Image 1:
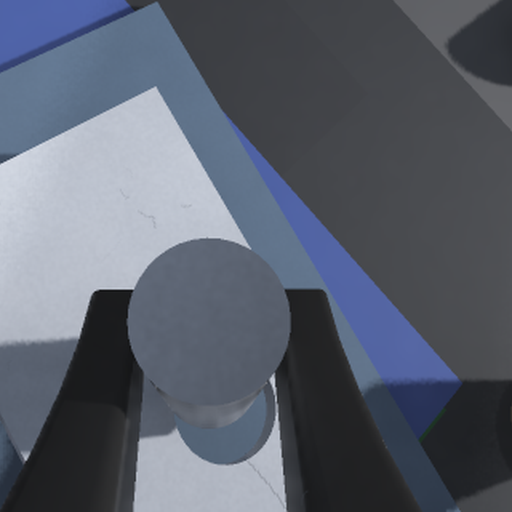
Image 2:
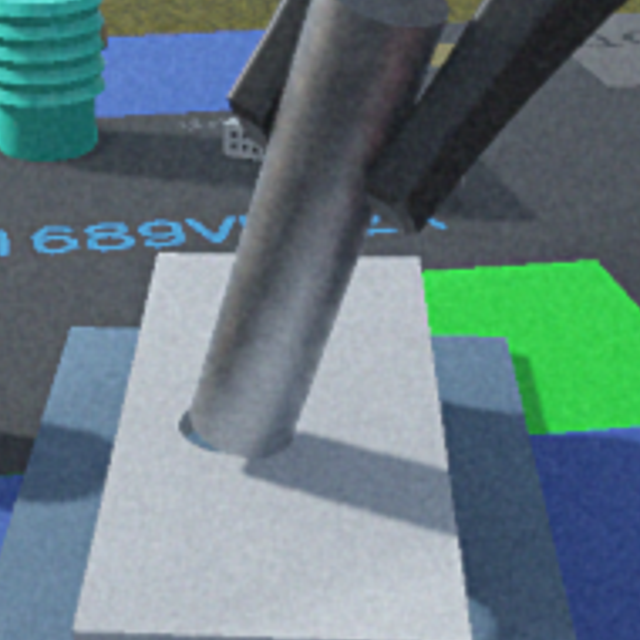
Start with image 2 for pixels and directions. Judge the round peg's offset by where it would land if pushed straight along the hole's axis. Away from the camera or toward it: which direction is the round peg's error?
Toward the camera.

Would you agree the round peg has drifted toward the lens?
Yes

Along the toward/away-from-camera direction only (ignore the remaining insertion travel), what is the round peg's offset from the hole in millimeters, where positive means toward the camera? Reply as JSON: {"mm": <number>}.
{"mm": 5}

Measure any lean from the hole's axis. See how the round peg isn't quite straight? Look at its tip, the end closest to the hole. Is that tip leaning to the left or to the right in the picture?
Left

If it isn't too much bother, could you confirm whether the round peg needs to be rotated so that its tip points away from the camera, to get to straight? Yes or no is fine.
No

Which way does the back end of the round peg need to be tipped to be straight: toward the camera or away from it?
The back end needs to be tipped away from the camera.

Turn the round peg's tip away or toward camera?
toward

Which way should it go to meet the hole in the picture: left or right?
Left
